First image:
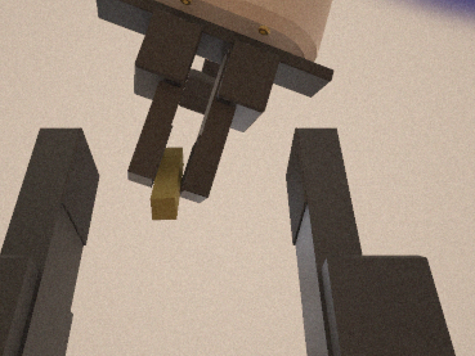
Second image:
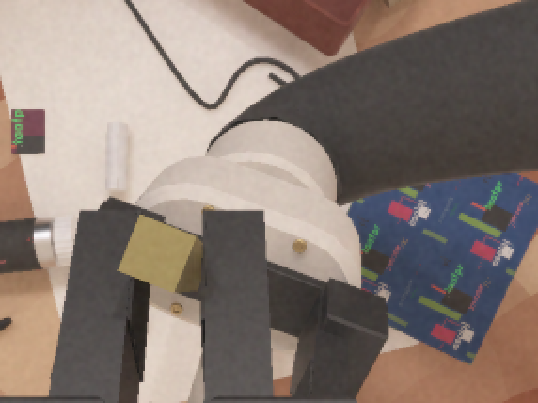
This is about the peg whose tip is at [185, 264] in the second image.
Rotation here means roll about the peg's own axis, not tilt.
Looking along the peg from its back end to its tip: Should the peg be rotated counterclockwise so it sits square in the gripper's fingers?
Yes
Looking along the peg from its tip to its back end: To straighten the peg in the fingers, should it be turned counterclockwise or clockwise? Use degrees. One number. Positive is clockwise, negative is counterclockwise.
21.7
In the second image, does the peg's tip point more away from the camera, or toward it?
Away
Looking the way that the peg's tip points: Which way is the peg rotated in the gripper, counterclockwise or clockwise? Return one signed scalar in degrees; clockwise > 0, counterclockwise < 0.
21.7
